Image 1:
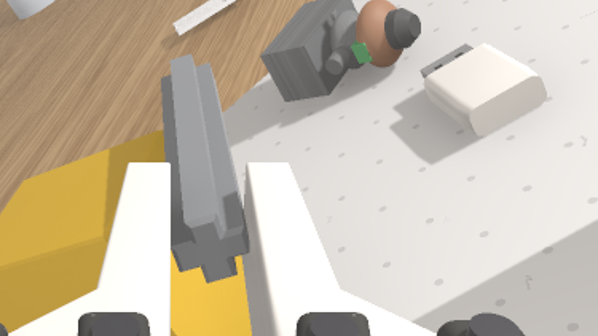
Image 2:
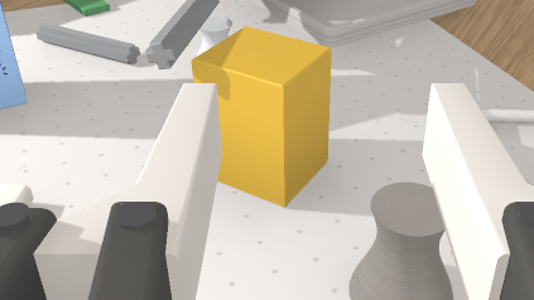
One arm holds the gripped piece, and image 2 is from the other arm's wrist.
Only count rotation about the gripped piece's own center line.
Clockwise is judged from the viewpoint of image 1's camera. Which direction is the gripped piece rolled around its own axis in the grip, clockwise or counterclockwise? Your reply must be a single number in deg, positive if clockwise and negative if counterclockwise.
-18

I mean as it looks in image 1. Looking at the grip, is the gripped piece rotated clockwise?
No

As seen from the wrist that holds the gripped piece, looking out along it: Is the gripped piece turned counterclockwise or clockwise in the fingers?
Counterclockwise

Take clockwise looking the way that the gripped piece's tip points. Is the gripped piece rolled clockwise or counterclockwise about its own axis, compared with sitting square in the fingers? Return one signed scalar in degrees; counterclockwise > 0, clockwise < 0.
18
